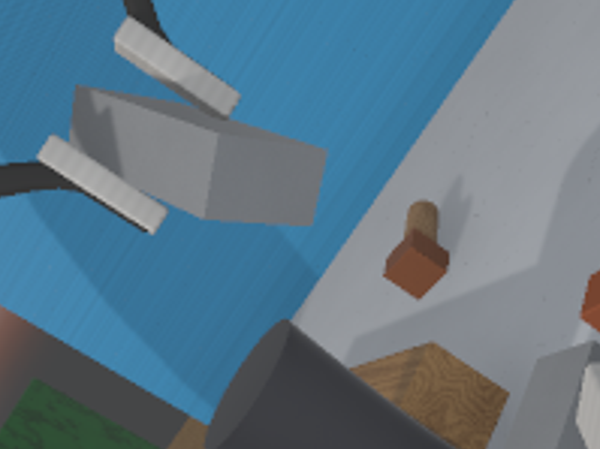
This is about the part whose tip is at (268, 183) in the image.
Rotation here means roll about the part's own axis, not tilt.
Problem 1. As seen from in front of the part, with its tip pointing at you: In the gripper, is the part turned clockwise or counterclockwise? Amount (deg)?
Counterclockwise, 28°
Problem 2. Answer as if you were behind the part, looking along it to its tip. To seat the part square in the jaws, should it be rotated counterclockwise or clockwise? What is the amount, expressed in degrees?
Counterclockwise, 28°
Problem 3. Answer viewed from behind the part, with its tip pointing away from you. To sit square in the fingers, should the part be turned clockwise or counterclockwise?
Counterclockwise
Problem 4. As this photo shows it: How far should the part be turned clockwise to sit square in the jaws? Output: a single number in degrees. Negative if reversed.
+28
